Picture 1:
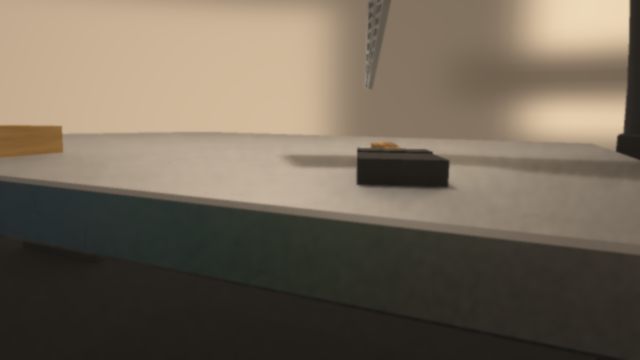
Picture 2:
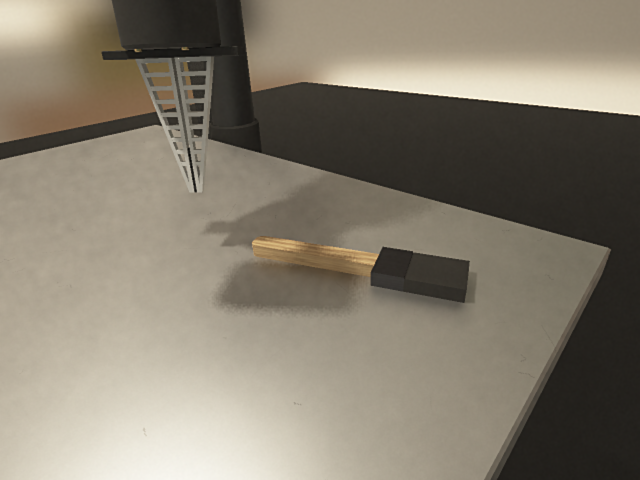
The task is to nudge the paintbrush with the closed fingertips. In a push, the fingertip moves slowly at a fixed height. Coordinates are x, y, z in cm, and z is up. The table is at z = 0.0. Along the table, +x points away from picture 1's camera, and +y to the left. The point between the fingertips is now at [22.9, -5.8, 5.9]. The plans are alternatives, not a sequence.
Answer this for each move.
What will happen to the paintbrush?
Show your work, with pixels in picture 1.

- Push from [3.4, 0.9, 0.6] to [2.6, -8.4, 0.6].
Center of mass: [390, 159]
Path: [275, 163] to [459, 167]
Looking along the push, its line passes 4.6 cm right of the center of mass.
Pushing on the right turns it counterclockwise.
Answer: It slides, and turns counterclockwise by about 30° (seen from above).

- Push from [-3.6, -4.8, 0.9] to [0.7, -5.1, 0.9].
Center of mass: [390, 159]
Path: [413, 174] to [401, 164]
The line of the push goes through the center of mass.
That leaves almost no lever to turn it.
Answer: It slides along with almost no turn.

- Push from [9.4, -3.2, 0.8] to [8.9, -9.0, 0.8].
Center of mass: [390, 159]
Path: [348, 154] to [439, 156]
Looking along the push, its line passes 1.7 cm left of the center of mass.
Pushing on the left turns it clockwise.
Answer: It slides, and turns clockwise by about 30° (seen from above).

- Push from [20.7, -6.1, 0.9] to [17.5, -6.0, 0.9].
Center of mass: [390, 159]
Path: [372, 145] to [375, 146]
The line of the push goes through the center of mass.
That leaves almost no lever to turn it.
Answer: It slides along with almost no turn.

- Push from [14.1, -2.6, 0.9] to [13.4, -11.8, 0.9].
Center of mass: [390, 159]
Path: [336, 148] to [461, 151]
Looking along the push, its line passes 6.4 cm left of the center of mass.
Pushing on the left turns it clockwise.
Answer: It slides, and turns clockwise by about 35° (seen from above).

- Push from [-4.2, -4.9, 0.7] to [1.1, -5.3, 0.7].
Center of mass: [390, 159]
Path: [419, 183] to [404, 168]
Looking along the push, its line passes 0.2 cm right of the center of mass.
That leaves almost no lever to turn it.
Answer: It slides along with almost no turn.
